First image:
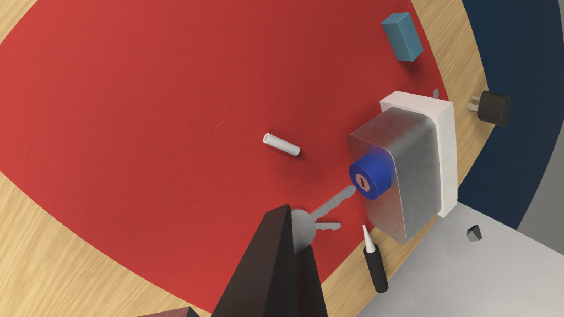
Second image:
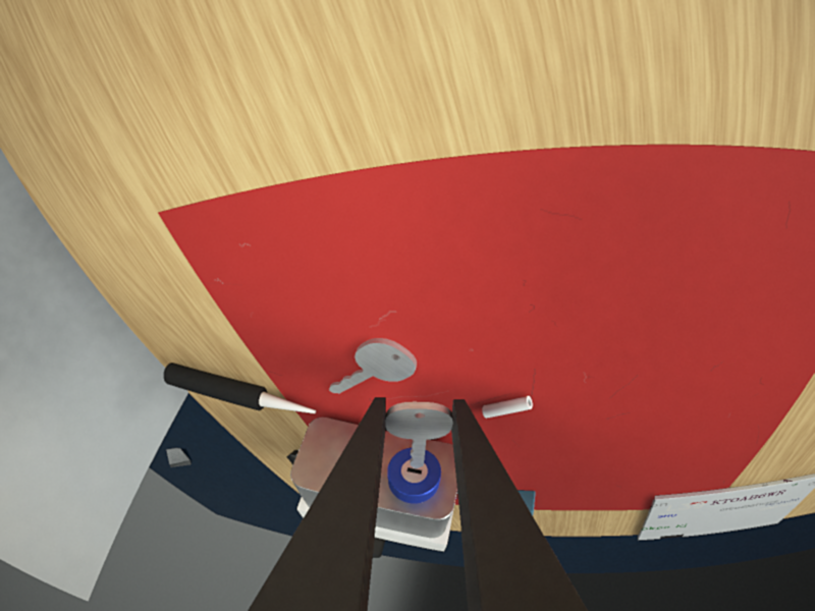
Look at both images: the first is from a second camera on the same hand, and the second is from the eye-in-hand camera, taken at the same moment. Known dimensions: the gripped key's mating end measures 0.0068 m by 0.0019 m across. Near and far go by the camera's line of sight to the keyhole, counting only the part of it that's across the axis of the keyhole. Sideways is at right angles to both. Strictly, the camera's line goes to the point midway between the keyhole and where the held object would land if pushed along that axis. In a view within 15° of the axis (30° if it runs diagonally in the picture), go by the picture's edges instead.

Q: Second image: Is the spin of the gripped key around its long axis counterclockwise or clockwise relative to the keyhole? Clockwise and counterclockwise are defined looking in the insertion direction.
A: counterclockwise
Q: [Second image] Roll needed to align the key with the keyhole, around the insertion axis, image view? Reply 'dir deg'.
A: cw 11
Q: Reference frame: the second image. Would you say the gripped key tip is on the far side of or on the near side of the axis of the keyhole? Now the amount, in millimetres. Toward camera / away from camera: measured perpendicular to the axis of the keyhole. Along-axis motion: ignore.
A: 0.1 mm to the near side
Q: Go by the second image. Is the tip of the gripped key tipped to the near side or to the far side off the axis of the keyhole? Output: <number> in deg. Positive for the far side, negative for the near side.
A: 1
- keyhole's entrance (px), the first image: [362, 182]
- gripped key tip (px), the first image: [355, 187]
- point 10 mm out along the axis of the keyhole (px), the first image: [350, 191]
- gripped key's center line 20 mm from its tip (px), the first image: [330, 205]
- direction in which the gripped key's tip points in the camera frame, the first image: [0.81, -0.52, 0.27]
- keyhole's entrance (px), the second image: [414, 470]
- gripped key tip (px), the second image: [416, 466]
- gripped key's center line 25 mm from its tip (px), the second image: [417, 445]
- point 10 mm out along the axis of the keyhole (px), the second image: [414, 463]
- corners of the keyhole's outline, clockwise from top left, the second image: [407, 467], [422, 470], [421, 474], [406, 471]
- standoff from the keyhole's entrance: 6.2 mm
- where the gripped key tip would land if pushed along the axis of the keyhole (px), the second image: [415, 471]
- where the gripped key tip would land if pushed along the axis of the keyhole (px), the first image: [362, 181]
